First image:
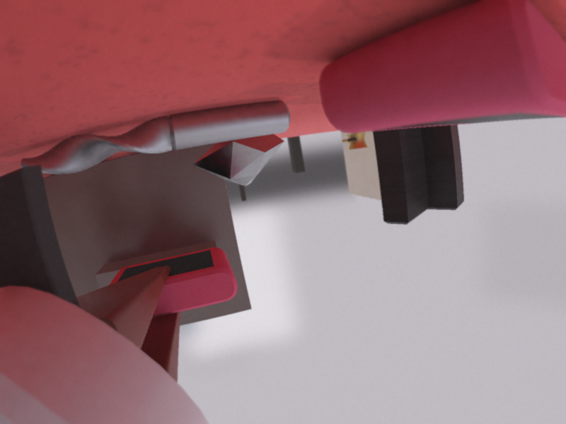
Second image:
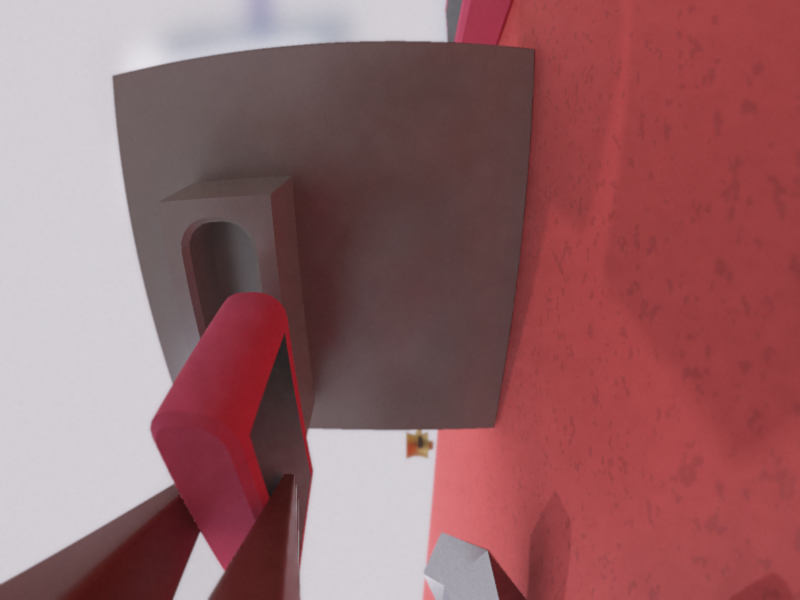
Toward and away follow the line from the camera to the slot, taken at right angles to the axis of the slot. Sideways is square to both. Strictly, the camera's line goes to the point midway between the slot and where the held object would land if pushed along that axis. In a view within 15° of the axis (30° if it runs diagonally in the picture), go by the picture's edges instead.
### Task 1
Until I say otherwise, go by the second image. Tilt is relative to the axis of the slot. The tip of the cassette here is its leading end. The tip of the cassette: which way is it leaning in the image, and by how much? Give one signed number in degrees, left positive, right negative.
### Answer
2°
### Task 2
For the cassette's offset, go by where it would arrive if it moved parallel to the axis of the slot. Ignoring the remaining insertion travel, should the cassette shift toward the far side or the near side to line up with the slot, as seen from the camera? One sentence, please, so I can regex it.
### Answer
It should shift toward the near side.
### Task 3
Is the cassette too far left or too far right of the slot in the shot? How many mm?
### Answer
Right, 14.5 mm
